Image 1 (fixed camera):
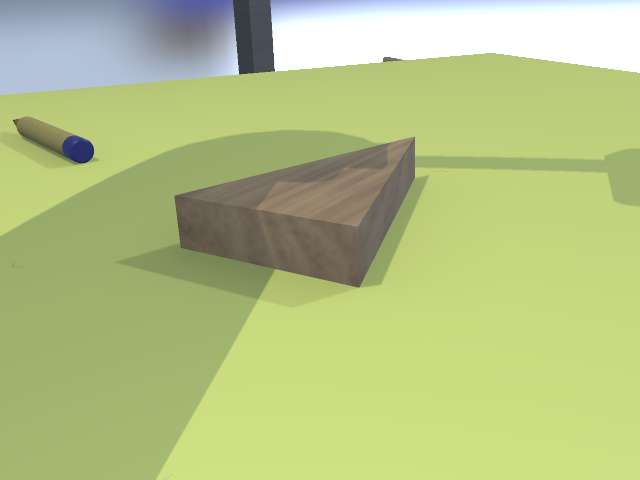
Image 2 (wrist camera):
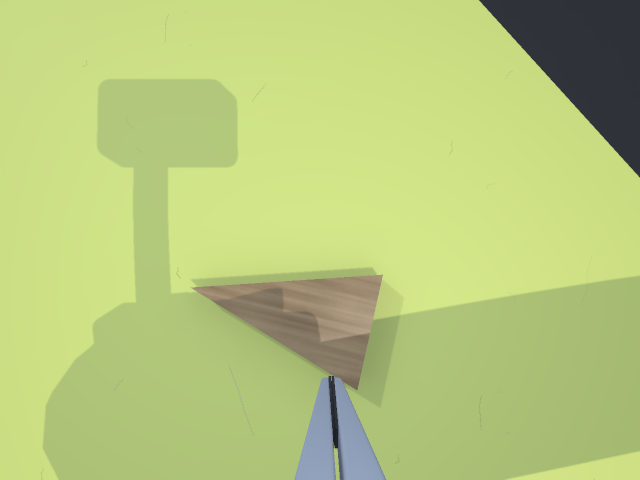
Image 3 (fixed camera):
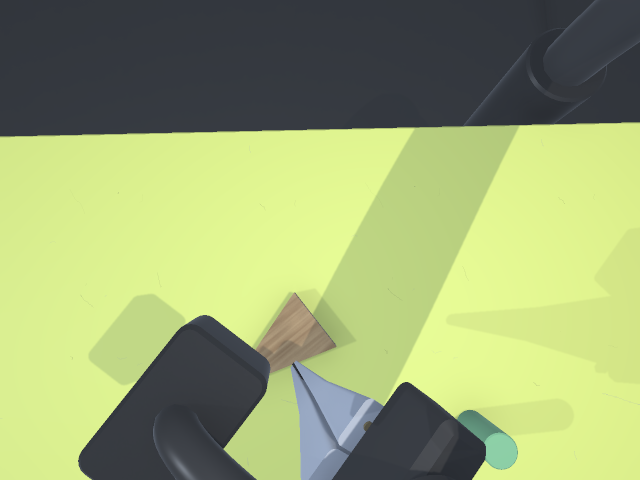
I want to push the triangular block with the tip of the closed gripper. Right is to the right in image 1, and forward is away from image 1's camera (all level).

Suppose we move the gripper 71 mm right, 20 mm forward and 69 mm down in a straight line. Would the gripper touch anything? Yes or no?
No
